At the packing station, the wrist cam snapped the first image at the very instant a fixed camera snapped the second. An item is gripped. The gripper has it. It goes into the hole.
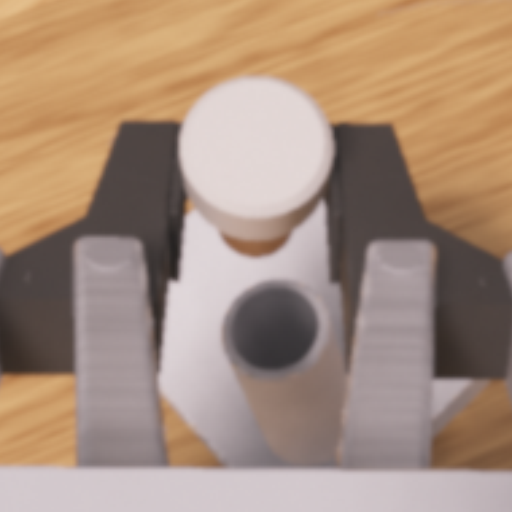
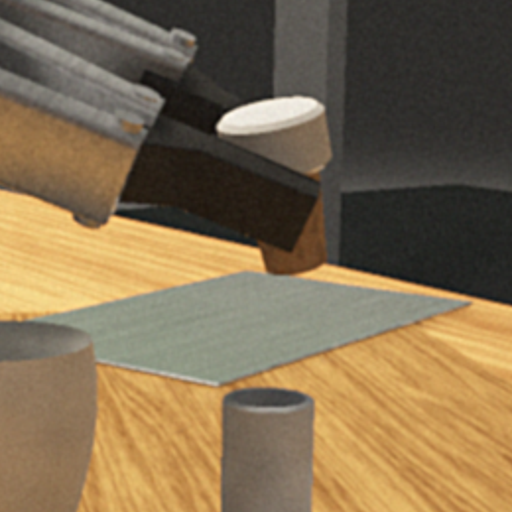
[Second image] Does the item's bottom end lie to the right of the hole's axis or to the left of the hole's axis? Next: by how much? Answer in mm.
Right, 4.0 mm
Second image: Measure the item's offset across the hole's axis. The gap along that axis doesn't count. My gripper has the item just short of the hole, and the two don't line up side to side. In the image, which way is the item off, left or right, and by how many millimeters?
Right, 4.0 mm
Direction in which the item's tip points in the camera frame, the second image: [0.20, 0.92, 0.34]
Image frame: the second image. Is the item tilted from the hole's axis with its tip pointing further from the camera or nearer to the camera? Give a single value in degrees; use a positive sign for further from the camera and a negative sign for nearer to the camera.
10
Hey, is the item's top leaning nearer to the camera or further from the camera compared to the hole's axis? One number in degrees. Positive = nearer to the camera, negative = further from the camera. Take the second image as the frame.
10
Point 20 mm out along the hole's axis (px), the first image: (248, 261)
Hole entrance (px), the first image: (274, 327)
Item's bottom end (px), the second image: (295, 264)
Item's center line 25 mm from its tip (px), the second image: (270, 117)
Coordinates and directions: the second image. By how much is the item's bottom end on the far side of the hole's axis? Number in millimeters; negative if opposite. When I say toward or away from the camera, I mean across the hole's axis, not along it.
-1.7
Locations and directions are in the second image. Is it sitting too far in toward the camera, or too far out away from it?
Too far in toward the camera
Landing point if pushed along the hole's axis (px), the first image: (284, 300)
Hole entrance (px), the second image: (268, 398)
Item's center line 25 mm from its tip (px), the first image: (256, 144)
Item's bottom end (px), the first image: (255, 219)
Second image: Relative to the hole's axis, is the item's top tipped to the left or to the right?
Left
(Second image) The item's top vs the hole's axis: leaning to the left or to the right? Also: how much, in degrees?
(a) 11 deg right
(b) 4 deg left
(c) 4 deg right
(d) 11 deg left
d
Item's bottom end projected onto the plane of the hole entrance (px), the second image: (292, 401)
